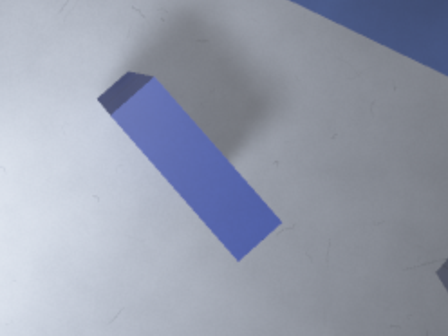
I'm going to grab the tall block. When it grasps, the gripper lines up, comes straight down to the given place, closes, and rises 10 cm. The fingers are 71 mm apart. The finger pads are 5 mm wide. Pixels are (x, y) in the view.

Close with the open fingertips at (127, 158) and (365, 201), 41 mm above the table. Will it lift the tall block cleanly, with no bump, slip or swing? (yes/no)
no
